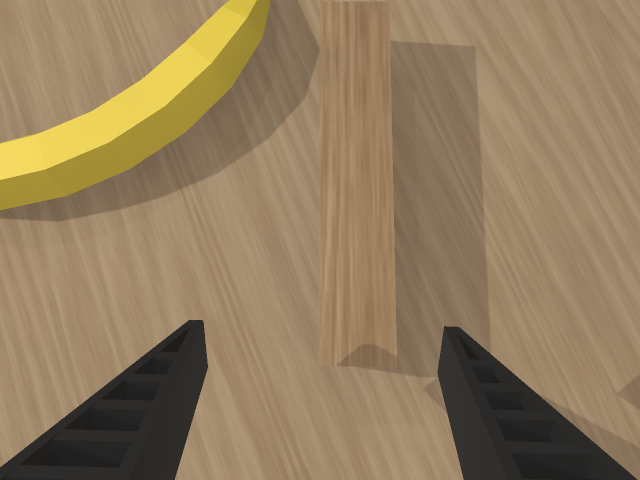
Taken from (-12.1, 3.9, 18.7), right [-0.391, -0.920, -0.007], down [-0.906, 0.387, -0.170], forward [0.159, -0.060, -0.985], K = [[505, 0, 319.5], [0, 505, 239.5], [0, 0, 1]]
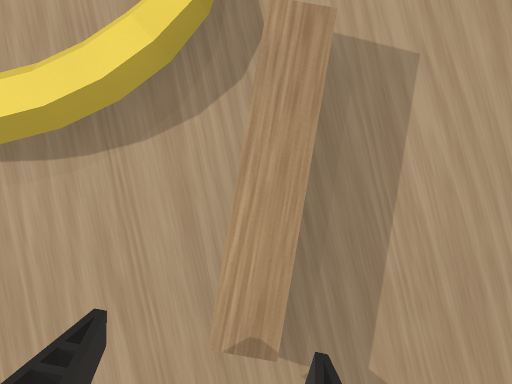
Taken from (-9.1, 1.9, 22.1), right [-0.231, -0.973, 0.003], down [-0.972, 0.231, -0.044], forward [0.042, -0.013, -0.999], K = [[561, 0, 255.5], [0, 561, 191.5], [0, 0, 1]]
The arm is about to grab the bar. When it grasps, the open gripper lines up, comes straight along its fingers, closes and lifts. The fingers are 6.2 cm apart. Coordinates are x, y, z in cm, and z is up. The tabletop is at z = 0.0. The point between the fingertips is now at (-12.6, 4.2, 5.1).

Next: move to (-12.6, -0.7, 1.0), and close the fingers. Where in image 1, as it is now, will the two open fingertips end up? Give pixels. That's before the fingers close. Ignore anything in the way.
(360, 283) and (537, 287)

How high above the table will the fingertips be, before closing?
1.0 cm

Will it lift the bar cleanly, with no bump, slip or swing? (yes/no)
no

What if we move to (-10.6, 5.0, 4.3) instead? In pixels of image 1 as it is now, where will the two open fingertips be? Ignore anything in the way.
(160, 288) and (378, 293)

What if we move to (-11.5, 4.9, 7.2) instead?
(136, 316) and (410, 322)

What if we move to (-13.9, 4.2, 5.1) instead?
(222, 389) and (461, 395)

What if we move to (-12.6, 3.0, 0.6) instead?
(266, 326) and (441, 330)

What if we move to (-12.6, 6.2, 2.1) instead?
(166, 367) and (360, 372)

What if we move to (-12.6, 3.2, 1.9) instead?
(256, 328) and (446, 333)
